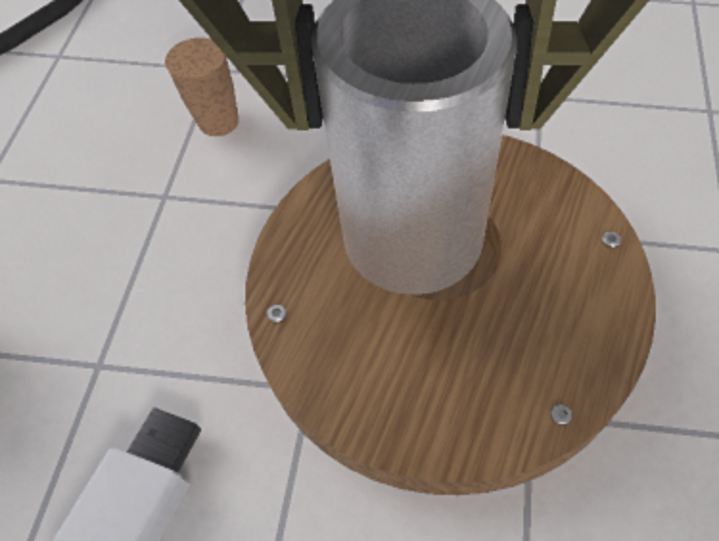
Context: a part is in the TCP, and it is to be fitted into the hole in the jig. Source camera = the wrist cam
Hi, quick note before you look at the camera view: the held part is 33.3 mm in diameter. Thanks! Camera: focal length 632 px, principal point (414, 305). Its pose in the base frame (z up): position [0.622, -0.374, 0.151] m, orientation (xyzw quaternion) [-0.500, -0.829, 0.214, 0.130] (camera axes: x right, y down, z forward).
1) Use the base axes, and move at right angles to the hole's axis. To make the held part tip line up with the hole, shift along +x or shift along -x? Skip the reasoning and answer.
-x
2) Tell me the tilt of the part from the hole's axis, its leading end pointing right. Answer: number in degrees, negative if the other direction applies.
0
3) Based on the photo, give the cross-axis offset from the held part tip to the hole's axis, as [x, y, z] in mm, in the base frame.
[-9.1, 2.3, 0.0]
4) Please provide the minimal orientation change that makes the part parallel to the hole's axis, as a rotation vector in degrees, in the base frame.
[0, 0, 0]
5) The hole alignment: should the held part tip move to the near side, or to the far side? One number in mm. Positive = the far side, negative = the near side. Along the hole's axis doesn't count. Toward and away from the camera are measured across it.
7.2
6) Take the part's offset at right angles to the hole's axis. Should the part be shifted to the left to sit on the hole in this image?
No
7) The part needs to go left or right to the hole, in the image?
Right
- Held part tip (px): (413, 233)
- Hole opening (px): (437, 244)
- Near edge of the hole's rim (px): (436, 300)
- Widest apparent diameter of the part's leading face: 139 px
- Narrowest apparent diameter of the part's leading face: 114 px
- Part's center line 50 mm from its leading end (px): (414, 61)
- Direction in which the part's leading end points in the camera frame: [0.00, 0.48, 0.88]
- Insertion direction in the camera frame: [0.00, 0.49, 0.87]
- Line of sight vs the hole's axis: 35 degrees
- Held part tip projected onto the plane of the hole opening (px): (413, 266)
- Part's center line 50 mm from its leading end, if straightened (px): (413, 61)
